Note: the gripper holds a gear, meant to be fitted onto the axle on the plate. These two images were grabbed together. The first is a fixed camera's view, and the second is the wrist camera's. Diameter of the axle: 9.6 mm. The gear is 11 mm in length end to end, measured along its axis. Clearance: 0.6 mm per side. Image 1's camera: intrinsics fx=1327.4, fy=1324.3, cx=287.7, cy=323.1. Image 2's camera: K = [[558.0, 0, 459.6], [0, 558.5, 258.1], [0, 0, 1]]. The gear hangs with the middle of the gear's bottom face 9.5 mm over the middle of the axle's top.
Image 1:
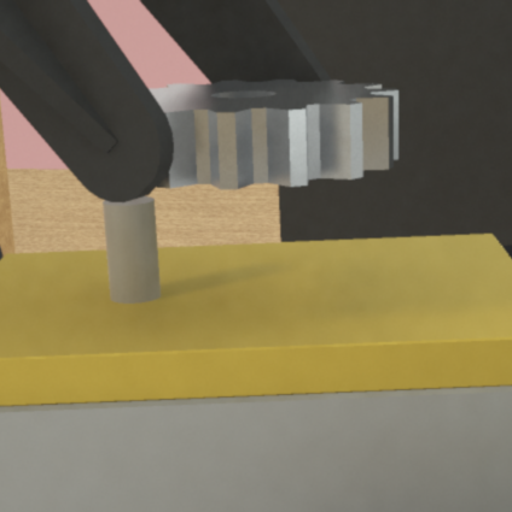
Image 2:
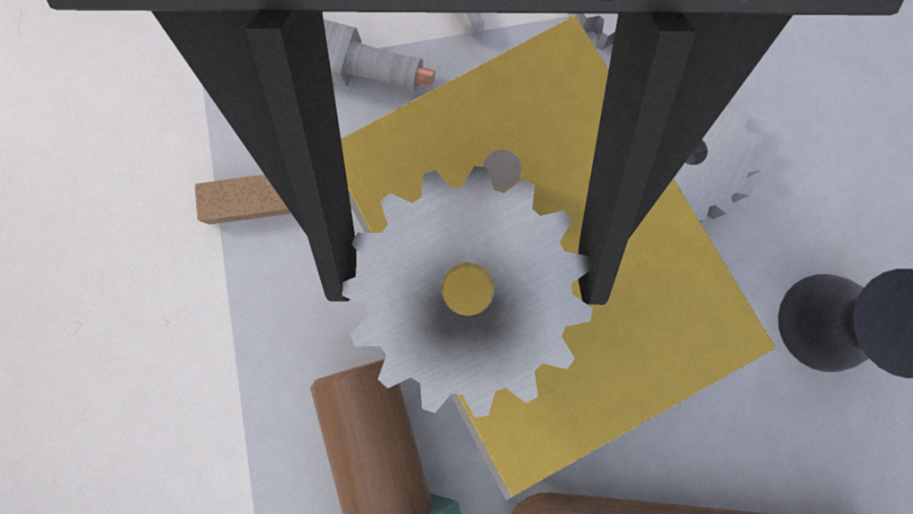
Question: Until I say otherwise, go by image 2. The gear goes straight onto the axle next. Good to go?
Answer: Not yet. Shift the gear 8.5 mm to the right and 30.8 mm toward the top of the picture. Then push it straight on.
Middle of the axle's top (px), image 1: [128, 200]
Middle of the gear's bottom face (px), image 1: [246, 162]
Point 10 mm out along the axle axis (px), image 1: [124, 147]
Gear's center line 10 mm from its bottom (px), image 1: [244, 103]
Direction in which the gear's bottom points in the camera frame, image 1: [0.03, 0.96, 0.27]
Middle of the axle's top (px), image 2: [501, 168]
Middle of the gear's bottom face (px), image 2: [467, 291]
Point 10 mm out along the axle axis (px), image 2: [504, 156]
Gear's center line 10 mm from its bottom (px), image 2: [467, 289]
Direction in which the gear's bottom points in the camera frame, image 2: [0.01, 0.10, 1.00]
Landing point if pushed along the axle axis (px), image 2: [467, 293]
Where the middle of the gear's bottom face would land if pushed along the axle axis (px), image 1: [249, 218]
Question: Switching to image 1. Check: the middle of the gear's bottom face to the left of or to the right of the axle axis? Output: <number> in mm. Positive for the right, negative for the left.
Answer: 21.2
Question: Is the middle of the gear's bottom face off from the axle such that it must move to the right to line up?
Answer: No
